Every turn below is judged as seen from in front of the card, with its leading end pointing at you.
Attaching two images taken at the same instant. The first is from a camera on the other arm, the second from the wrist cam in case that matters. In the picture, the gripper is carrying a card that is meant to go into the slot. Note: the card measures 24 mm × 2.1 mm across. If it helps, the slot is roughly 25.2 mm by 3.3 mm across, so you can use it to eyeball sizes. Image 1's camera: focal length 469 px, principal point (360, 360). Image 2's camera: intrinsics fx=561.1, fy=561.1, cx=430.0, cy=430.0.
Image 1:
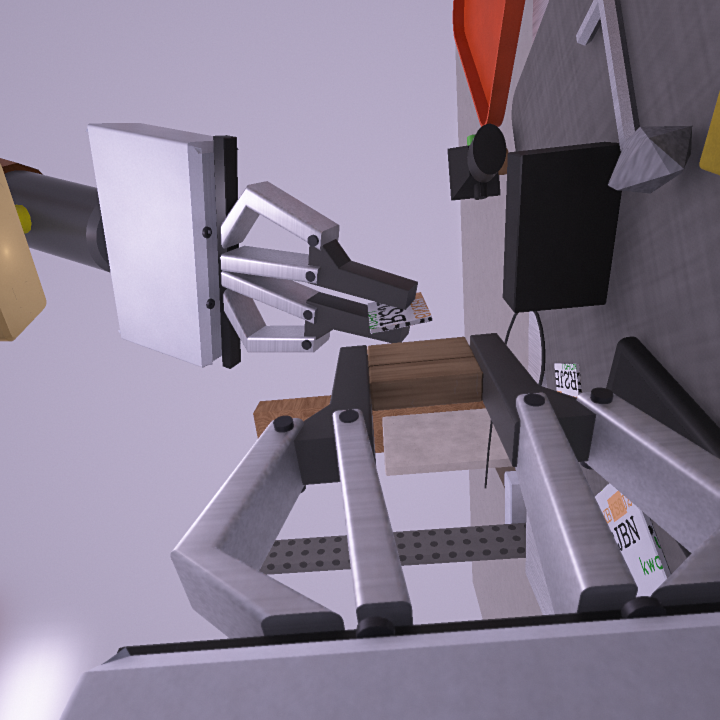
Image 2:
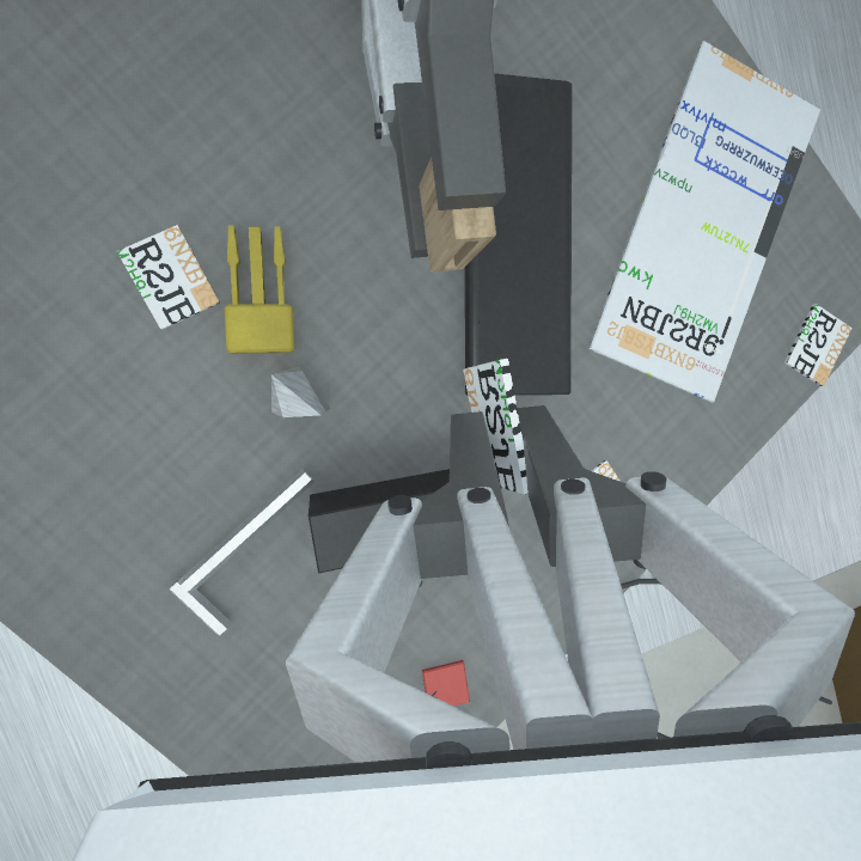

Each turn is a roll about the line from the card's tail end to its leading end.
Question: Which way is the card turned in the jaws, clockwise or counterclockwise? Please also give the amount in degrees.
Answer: counterclockwise, 19 degrees
